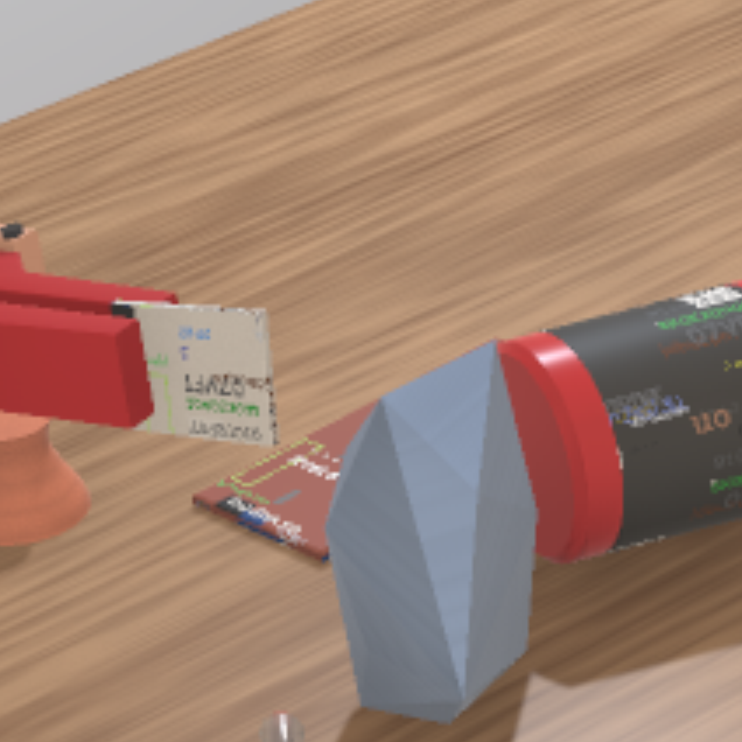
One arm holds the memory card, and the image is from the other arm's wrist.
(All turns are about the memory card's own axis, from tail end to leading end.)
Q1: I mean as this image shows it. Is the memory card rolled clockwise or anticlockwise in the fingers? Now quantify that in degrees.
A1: Clockwise, 8°
